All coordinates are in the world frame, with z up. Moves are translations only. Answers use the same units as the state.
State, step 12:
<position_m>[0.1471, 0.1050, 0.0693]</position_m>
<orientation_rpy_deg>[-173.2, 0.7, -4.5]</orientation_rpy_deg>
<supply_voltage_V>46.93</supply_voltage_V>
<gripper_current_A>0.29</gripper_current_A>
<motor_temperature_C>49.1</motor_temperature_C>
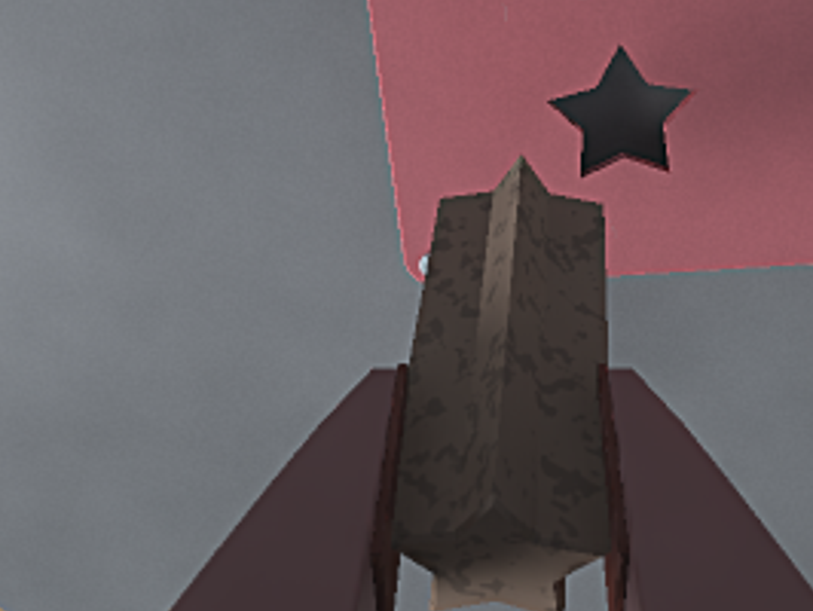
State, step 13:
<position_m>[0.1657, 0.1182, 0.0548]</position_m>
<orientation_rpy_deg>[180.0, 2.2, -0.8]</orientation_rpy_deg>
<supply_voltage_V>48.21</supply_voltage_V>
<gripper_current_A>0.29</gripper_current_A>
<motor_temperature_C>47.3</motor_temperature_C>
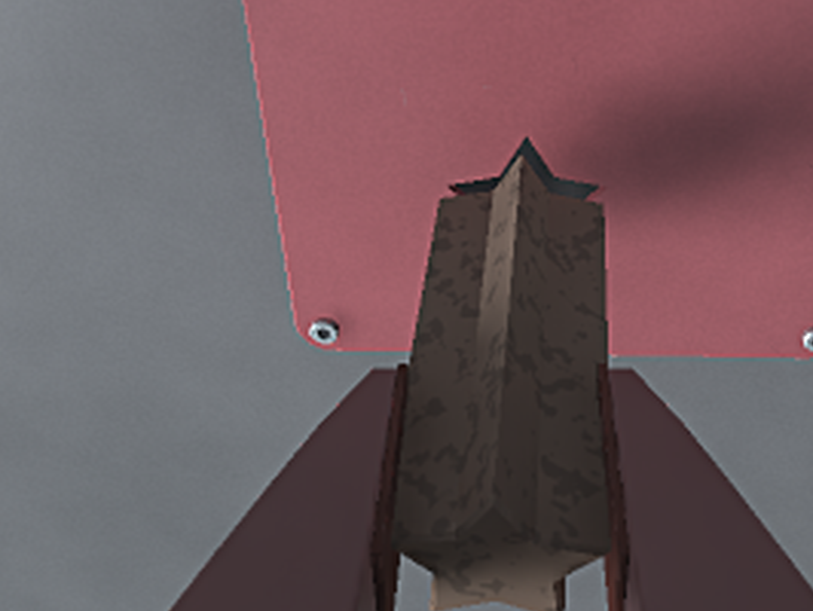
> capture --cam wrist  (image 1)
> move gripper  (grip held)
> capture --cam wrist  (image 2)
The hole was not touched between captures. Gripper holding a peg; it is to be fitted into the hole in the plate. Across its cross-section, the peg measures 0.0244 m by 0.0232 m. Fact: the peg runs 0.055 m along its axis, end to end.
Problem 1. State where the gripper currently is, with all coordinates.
[0.1657, 0.1182, 0.0548]
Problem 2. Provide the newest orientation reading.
[180.0, 2.2, -0.8]
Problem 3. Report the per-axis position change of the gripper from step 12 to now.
[0.0186, 0.0132, -0.0145]
